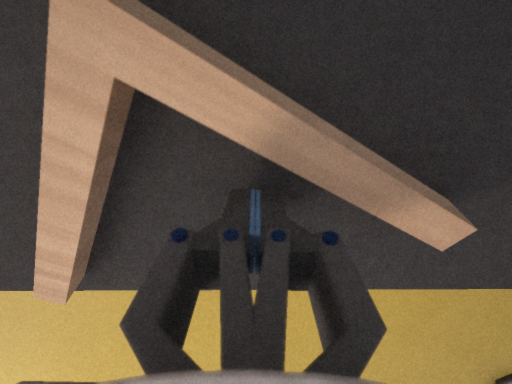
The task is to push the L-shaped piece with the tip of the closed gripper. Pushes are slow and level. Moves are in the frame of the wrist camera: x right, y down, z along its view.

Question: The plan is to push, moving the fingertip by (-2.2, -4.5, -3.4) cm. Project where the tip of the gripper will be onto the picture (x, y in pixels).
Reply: (172, 49)

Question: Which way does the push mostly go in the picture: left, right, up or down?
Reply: up

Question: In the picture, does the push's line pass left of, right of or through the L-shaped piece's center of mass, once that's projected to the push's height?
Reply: Right of it

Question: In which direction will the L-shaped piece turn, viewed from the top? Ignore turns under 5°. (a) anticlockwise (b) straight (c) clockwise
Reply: a

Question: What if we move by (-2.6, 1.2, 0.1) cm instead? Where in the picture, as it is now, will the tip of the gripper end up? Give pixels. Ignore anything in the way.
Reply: (191, 237)
